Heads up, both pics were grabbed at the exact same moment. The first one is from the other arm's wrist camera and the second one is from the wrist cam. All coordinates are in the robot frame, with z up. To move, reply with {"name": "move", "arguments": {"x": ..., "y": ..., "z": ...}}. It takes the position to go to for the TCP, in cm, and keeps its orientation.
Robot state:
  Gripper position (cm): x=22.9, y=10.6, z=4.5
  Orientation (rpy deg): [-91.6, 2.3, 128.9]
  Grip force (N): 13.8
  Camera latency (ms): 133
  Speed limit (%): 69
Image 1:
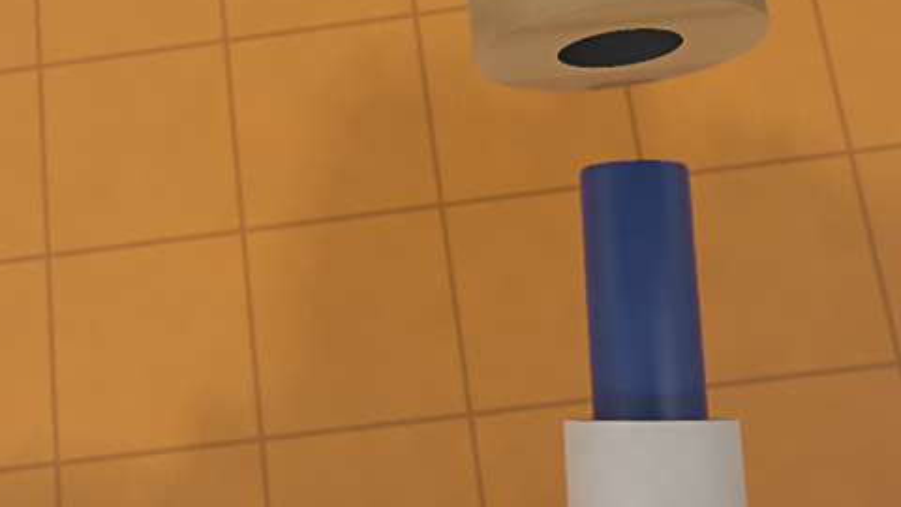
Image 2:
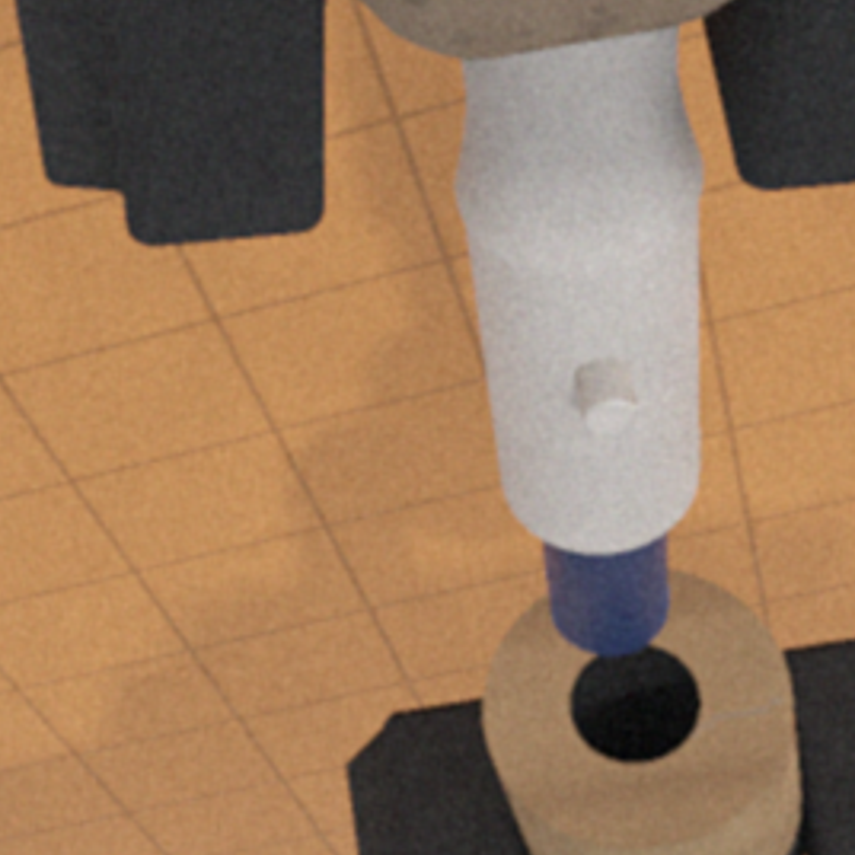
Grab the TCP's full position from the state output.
x=22.9, y=10.6, z=4.5
